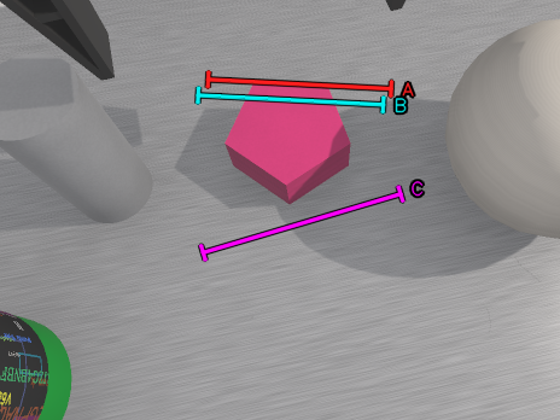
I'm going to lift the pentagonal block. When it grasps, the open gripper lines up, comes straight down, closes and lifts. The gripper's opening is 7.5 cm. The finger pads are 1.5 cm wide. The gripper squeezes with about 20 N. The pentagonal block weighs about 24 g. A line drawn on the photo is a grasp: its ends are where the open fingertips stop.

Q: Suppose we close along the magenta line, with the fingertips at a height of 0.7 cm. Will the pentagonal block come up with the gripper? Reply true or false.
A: false
